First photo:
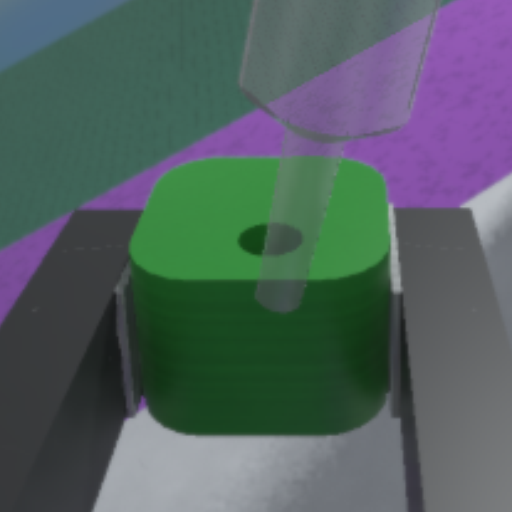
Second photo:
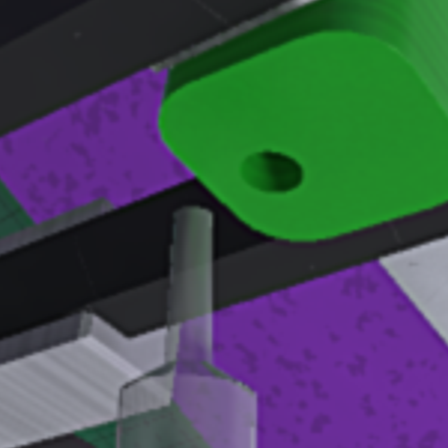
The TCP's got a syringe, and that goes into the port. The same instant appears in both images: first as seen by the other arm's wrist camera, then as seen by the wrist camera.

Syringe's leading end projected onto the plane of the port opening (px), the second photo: (194, 211)
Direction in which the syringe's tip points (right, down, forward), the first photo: [-0.21, 0.90, 0.38]
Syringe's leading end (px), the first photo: (278, 298)
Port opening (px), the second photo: (271, 172)
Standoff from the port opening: 0.6 mm
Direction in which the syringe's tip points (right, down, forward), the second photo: [0.00, -0.96, 0.28]
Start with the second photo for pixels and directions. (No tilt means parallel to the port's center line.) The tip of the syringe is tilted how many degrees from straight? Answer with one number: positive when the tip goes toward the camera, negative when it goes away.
+11°
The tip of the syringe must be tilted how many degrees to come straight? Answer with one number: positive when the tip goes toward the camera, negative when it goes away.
-11°
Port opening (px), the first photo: (270, 239)
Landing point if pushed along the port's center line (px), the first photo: (278, 303)
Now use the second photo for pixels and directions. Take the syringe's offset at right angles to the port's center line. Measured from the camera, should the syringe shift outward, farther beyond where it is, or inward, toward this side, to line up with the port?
Inward
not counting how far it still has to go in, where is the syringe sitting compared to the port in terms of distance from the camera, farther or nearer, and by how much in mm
farther, 8.4 mm
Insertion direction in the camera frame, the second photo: [0.10, -0.88, 0.47]
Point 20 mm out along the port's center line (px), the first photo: (263, 48)
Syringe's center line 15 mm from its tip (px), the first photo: (312, 149)
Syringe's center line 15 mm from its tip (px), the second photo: (189, 348)
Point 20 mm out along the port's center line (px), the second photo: (249, 343)
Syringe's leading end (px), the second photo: (193, 215)
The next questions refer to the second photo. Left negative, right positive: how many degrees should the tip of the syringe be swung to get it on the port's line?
7°
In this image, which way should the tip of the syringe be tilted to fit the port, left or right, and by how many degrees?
Right, 7 degrees
